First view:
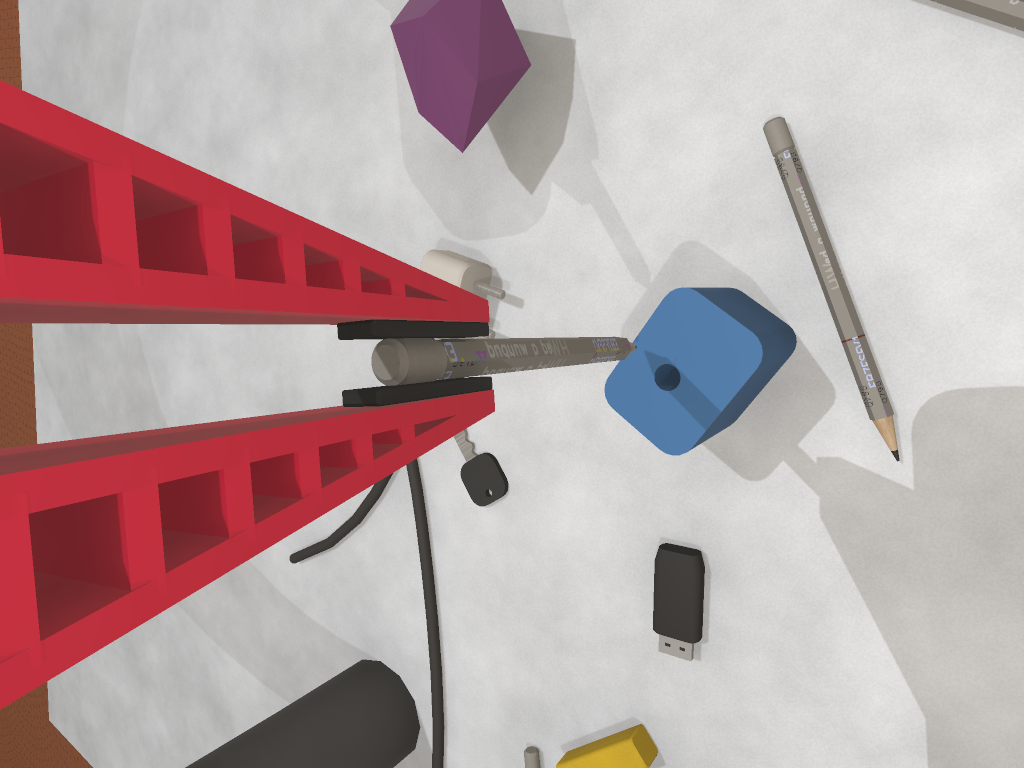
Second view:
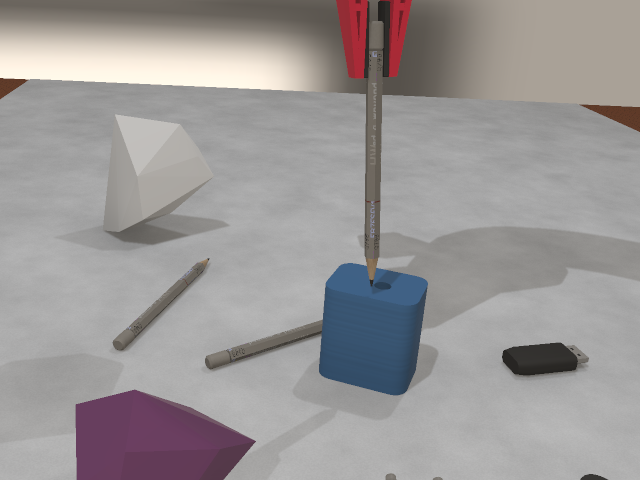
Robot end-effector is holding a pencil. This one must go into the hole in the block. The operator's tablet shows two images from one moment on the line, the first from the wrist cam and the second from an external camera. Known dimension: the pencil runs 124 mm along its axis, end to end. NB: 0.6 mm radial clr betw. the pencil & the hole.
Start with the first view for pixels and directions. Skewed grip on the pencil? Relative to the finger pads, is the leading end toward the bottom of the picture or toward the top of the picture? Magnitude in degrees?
0°
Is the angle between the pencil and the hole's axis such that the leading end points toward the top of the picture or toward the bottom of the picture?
down
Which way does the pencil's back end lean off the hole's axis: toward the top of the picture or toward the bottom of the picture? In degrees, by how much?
up, 2°
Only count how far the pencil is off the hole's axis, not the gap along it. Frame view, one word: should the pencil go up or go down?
down
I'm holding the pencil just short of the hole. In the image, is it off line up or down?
up
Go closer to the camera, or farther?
Closer.
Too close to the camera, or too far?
Too far.
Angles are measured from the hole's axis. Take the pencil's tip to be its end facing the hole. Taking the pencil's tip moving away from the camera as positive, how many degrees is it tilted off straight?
6°
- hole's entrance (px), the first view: [667, 377]
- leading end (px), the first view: [636, 347]
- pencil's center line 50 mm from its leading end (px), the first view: [574, 350]
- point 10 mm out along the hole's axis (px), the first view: [655, 381]
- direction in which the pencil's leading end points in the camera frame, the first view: [0.48, -0.07, 0.87]
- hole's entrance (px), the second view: [382, 285]
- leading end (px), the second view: [371, 286]
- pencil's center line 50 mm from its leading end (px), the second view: [372, 187]
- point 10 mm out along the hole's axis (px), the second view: [384, 268]
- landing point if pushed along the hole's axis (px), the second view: [370, 295]
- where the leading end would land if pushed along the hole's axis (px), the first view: [641, 346]
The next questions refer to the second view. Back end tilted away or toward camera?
away
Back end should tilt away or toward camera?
toward
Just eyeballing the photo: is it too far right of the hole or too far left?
It's too far left.
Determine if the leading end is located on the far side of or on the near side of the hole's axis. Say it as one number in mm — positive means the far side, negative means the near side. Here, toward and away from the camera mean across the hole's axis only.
-12
